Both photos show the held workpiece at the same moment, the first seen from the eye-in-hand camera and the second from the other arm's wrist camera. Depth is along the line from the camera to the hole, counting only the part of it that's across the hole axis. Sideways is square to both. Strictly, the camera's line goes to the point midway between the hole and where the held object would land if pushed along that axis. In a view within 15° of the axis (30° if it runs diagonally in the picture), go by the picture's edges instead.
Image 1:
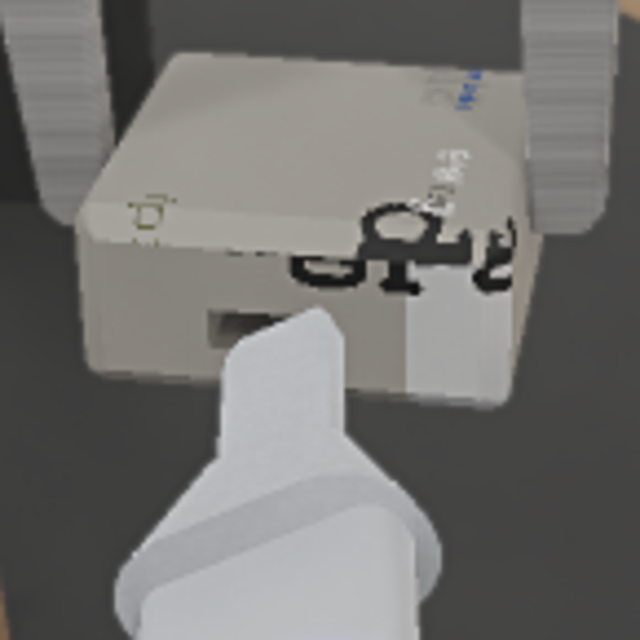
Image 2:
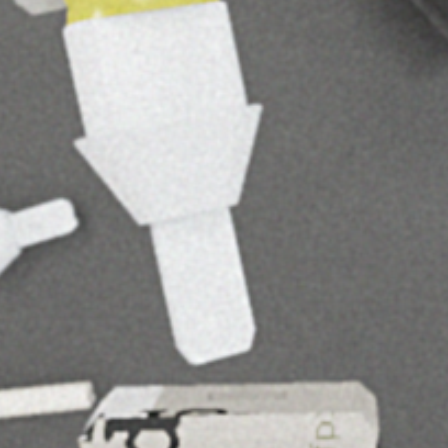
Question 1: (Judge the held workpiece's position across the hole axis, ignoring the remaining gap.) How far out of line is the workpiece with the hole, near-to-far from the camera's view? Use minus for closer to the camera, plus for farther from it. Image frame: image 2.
-3.6 mm

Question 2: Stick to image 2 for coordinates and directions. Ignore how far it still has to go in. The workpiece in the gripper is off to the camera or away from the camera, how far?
To the camera, 3.6 mm.

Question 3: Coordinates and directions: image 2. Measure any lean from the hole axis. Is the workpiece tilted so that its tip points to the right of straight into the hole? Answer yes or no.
yes

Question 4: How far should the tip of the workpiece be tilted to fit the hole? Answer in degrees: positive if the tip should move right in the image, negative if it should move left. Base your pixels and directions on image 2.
-10°

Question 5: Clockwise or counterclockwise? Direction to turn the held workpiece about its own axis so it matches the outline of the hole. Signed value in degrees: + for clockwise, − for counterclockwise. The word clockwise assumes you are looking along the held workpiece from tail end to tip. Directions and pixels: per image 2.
+26

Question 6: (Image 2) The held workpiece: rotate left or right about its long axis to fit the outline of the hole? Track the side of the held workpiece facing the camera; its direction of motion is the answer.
left

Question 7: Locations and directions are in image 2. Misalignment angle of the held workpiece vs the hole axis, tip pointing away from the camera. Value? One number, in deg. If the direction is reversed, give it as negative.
-7

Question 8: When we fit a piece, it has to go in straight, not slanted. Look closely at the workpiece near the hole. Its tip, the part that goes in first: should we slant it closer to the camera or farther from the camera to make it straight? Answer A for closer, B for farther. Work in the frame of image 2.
B
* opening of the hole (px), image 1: [268, 333]
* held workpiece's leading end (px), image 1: [284, 332]
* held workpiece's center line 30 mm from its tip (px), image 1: [276, 604]
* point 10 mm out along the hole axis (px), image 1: [241, 400]
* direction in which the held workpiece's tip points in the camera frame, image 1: [-0.05, -0.55, 0.83]
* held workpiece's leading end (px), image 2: [219, 355]
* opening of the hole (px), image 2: [246, 395]
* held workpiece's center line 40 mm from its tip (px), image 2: [146, 17]
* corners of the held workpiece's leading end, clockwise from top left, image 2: [190, 362], [242, 348], [248, 349], [195, 363]
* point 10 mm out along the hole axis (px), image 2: [243, 315]
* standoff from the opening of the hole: 6.2 mm
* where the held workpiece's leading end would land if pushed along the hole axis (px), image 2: [221, 406]
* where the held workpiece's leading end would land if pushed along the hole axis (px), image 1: [300, 292]

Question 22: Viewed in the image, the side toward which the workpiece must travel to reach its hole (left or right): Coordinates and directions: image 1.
Left

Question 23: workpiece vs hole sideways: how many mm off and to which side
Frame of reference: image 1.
1.1 mm, right

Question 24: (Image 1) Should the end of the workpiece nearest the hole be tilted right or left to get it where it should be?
right

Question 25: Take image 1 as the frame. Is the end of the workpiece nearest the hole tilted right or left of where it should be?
left
